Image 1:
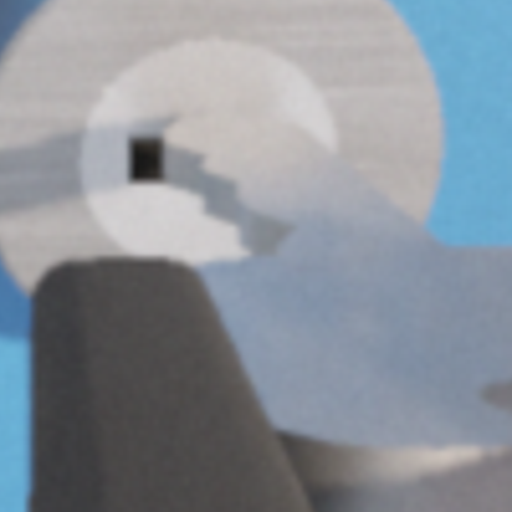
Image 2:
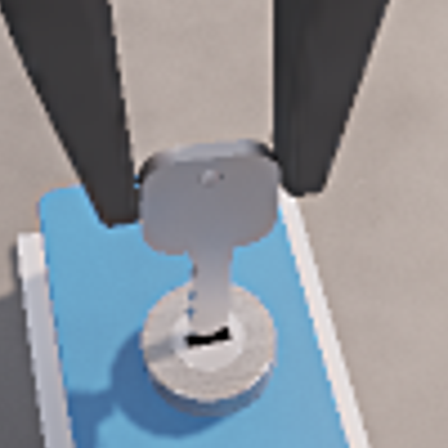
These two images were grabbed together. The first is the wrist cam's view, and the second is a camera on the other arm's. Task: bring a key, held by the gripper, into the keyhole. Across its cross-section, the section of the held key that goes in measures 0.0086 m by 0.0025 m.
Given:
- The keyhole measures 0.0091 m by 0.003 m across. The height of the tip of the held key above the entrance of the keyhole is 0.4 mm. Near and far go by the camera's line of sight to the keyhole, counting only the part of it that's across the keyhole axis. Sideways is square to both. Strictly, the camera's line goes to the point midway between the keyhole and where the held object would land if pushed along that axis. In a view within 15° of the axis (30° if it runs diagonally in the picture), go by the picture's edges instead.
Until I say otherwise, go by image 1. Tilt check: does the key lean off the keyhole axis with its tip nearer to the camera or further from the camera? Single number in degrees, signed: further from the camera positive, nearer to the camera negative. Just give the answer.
5.5

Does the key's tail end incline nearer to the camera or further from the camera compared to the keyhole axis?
Nearer

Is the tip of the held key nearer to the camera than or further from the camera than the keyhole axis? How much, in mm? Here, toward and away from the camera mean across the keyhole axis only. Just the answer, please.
Nearer, 1.5 mm

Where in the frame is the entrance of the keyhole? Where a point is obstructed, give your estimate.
(207, 157)

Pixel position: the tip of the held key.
(209, 134)

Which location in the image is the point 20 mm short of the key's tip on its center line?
(320, 239)

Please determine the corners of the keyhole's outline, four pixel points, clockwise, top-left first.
(128, 136), (288, 130), (287, 178), (127, 184)

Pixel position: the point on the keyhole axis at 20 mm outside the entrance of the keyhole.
(285, 319)

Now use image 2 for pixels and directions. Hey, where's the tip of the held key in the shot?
(206, 329)

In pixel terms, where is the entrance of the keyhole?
(208, 337)

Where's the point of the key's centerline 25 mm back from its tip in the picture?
(207, 251)

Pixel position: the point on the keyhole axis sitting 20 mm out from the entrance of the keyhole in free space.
(203, 290)

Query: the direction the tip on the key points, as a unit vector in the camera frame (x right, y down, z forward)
[-0.11, 0.73, 0.67]

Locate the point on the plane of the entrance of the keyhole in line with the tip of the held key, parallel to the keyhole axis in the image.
(206, 330)

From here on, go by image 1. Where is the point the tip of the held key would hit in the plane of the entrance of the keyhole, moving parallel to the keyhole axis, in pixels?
(208, 131)

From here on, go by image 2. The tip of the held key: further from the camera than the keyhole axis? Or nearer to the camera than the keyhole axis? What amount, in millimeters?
Further, 1.6 mm

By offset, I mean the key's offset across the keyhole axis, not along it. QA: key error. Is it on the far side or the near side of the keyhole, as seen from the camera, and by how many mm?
Far side, 1.6 mm
